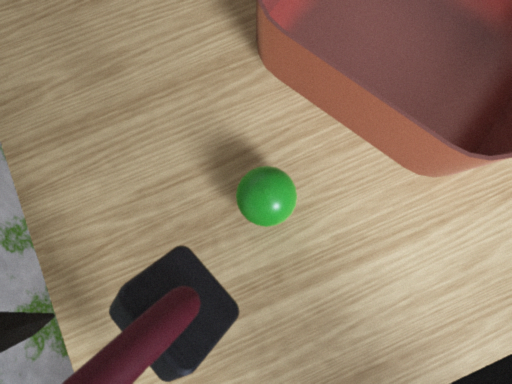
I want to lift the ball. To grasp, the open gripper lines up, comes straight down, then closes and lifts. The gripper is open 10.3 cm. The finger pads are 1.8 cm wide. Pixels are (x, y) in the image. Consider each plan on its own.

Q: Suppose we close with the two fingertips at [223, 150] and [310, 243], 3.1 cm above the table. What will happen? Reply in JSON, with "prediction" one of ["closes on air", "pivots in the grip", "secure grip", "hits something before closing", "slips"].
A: {"prediction": "secure grip"}

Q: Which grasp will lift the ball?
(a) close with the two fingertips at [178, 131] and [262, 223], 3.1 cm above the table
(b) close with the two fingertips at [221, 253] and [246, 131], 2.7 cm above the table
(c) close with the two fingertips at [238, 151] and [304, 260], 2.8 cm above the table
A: (c)

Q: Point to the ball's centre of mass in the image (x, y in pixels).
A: [266, 196]

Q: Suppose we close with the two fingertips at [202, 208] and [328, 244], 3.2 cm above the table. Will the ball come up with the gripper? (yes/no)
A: no

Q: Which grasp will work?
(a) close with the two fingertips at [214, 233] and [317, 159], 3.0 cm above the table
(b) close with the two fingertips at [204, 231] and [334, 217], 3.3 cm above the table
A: (a)

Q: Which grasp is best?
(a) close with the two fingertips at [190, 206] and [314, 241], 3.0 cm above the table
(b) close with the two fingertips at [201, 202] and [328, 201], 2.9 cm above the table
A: (b)
